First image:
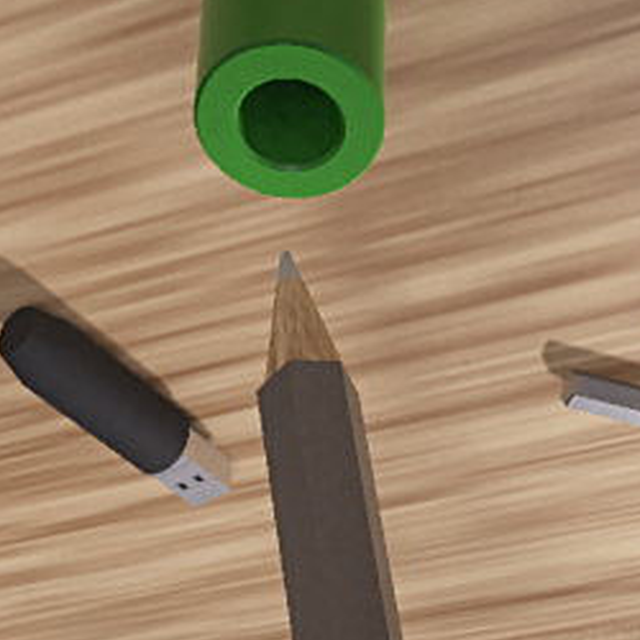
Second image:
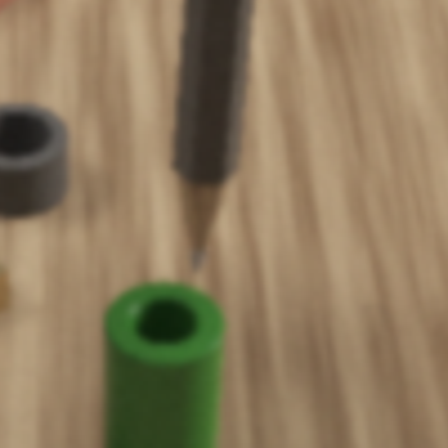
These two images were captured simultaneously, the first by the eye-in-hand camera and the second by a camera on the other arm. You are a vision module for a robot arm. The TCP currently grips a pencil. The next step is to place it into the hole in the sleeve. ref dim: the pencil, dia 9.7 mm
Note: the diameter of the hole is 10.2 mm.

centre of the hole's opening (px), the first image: (289, 126)
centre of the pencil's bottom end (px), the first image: (285, 254)
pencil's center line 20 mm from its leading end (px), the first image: (312, 418)
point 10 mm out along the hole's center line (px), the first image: (286, 203)
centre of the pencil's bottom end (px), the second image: (196, 270)
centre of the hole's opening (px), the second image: (164, 320)
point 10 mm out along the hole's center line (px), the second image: (165, 271)
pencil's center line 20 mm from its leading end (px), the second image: (206, 150)
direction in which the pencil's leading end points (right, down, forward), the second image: [-0.05, 0.78, 0.62]
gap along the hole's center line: 11.6 mm
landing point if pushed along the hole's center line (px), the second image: (193, 328)
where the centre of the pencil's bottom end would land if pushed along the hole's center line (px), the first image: (289, 165)
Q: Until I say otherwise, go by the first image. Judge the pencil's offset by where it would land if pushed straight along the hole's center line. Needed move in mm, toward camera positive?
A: 4.7 mm
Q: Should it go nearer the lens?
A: Yes
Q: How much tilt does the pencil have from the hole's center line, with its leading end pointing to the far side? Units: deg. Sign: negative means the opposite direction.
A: 1
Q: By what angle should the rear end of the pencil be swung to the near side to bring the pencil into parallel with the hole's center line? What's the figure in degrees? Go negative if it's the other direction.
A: -1
